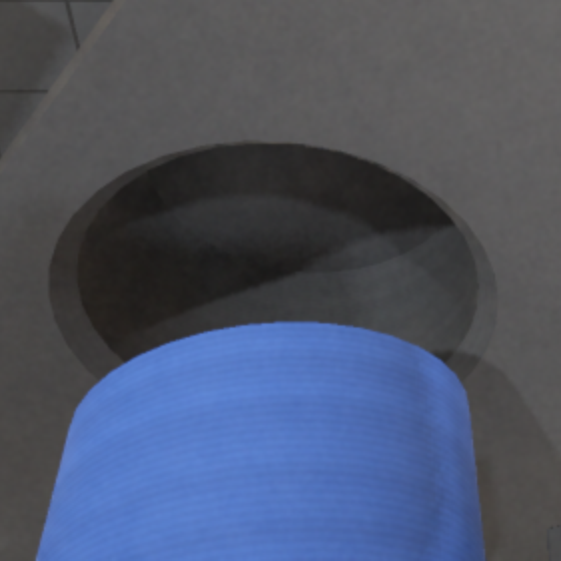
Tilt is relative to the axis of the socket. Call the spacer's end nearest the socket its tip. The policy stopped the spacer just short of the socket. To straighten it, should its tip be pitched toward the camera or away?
Its tip should be pitched away from the camera.
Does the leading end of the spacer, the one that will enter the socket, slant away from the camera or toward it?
toward
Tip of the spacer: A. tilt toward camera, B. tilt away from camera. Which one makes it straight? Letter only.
B
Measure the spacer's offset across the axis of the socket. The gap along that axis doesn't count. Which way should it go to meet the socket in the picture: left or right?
Left
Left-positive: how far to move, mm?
2.2 mm
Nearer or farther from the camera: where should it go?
nearer
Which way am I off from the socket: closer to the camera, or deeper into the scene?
Deeper into the scene.
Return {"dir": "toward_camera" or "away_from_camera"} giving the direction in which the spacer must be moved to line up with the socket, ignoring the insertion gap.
{"dir": "toward_camera"}
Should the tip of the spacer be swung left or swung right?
It should be swung right.
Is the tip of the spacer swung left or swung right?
It's swung left.
